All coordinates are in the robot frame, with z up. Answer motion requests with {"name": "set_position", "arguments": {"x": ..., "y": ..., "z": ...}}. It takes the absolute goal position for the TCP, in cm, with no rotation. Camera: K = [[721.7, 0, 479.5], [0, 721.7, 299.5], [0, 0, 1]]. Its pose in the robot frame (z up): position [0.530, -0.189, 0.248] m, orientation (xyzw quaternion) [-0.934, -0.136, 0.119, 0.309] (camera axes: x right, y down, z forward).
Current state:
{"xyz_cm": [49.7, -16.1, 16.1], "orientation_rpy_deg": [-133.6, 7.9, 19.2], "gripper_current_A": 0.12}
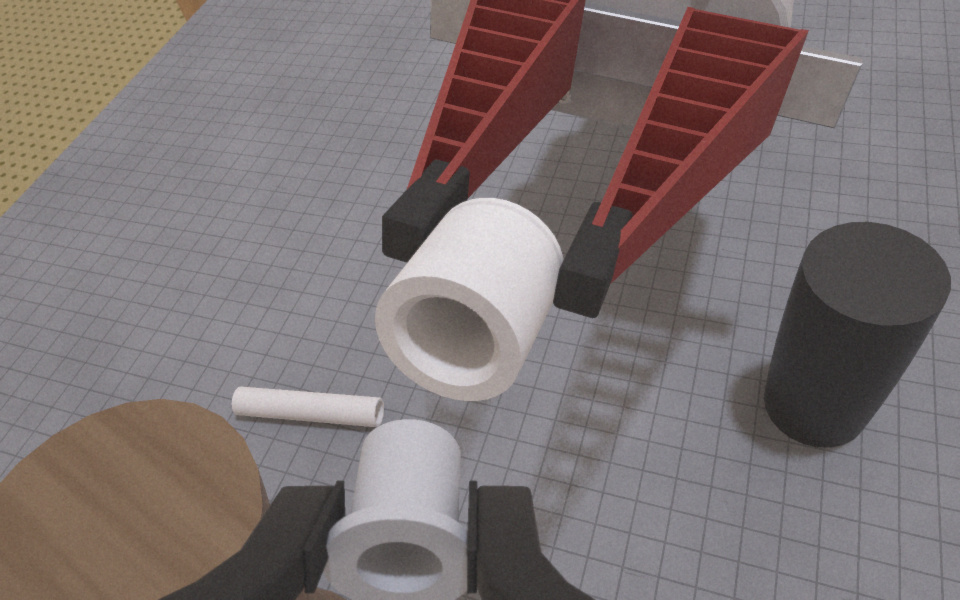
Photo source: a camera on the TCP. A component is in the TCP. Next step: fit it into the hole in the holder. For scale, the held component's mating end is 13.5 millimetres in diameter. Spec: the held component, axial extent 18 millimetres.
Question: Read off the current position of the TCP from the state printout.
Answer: [49.7, -16.1, 16.1]

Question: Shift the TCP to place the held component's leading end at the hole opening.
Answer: {"name": "set_position", "arguments": {"x": 49.4, "y": -14.1, "z": 15.8}}
